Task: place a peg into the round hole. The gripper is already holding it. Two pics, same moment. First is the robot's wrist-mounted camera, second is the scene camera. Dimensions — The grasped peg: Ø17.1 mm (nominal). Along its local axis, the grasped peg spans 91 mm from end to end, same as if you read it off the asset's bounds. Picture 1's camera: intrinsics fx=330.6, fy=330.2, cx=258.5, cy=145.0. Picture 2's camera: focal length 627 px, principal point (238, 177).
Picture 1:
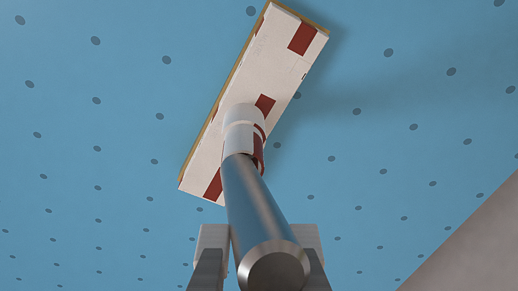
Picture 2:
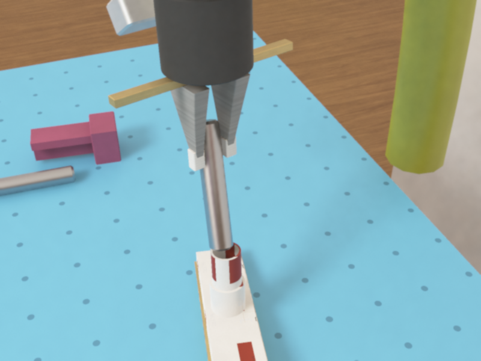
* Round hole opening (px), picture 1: (242, 168)
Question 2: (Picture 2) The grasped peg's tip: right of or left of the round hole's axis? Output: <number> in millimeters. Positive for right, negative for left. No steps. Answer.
-2.8
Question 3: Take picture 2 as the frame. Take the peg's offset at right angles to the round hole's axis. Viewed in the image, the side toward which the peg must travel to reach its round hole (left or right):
Right
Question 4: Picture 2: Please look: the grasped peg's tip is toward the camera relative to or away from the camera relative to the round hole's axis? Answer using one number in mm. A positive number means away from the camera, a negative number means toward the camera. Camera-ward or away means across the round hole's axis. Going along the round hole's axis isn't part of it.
-0.2
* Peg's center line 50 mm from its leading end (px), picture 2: (213, 179)
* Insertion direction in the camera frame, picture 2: [0.03, 0.85, 0.53]
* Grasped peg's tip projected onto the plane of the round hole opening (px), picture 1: (237, 166)
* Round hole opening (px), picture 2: (225, 250)
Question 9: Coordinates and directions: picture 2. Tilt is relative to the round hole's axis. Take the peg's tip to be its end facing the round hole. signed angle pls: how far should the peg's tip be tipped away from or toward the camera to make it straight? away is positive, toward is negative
+20°
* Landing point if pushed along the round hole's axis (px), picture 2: (221, 251)
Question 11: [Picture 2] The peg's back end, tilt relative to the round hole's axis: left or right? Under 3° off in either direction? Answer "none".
Left
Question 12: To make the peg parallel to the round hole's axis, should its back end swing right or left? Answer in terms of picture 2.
Right
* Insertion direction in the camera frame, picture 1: [-0.02, -0.51, 0.86]
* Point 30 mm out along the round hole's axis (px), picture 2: (224, 216)
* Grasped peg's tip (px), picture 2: (221, 248)
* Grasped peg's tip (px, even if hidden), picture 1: (237, 169)
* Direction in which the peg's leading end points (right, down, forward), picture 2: [0.11, 0.97, 0.20]
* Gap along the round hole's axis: 2.5 mm
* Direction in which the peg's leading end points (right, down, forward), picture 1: [-0.16, -0.20, 0.97]
